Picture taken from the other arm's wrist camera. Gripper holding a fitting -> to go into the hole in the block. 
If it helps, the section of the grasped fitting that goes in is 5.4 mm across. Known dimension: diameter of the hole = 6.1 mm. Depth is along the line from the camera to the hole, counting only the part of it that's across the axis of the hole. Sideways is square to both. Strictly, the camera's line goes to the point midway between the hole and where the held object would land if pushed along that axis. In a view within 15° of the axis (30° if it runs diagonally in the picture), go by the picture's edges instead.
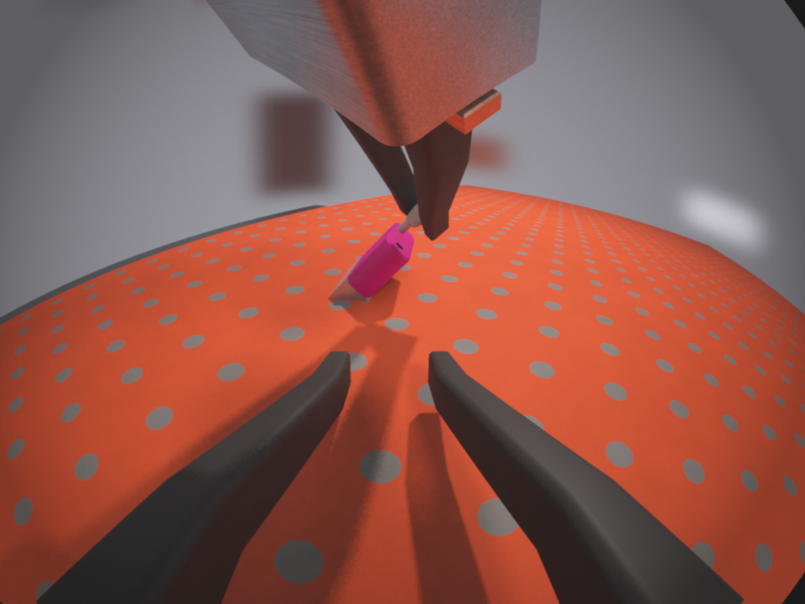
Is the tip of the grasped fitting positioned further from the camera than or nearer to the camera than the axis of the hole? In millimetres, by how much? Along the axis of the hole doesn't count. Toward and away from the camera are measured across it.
Unclear from this view: somewhere between 9.0 mm nearer and 1.0 mm further. A closer look or another angle would help.
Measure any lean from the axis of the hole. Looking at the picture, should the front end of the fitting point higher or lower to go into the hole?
lower
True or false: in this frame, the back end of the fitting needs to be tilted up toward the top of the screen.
True
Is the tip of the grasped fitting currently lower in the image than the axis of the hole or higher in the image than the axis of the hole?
Higher
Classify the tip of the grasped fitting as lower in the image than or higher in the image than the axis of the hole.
Higher
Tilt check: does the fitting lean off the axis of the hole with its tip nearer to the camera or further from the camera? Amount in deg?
Unclear from this view: probably between 9 degrees nearer and 19 degrees further. I'd look again from closer, or from another side.
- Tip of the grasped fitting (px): (400, 230)
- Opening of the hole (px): (399, 245)
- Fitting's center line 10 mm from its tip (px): (411, 220)
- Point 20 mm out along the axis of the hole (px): (422, 223)
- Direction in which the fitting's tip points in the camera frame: [-0.67, 0.47, 0.58]
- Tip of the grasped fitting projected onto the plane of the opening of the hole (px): (391, 239)
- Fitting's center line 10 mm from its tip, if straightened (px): (411, 219)
